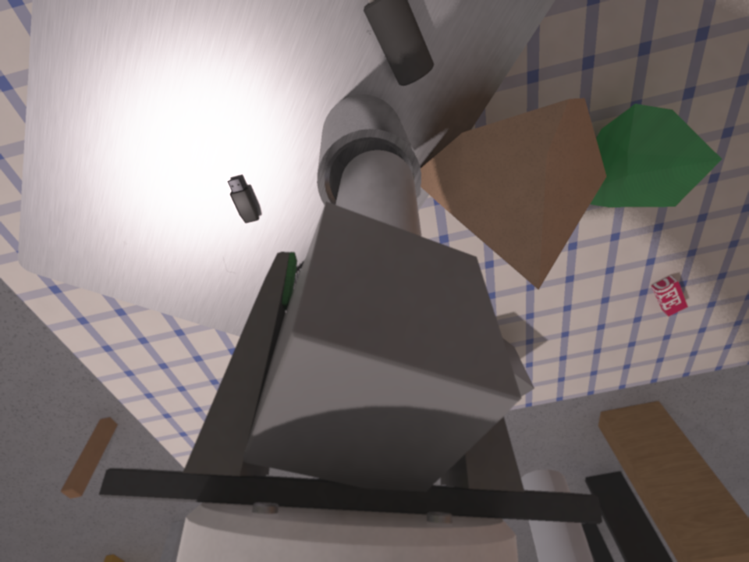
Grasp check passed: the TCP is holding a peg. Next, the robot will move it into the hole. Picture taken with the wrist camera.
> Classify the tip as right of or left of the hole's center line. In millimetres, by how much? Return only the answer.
3.1 mm right

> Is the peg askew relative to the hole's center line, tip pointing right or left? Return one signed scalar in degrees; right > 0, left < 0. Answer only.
+5.4

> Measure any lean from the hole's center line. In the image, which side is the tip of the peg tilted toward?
Right

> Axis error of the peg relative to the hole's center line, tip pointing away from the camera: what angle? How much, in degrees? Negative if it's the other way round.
-0.5

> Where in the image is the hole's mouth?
(369, 182)

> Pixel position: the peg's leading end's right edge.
(414, 181)

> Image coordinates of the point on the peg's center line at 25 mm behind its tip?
(376, 215)

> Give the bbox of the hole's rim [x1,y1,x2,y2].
[329, 142, 409, 218]

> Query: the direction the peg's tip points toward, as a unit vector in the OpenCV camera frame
[0.02, -0.61, 0.79]

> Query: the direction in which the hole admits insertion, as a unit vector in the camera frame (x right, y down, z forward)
[-0.07, -0.59, 0.81]

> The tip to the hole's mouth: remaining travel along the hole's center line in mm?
3.6 mm

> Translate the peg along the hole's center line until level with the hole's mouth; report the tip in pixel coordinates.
(376, 183)

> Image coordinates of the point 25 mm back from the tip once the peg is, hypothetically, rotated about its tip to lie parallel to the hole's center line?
(382, 213)
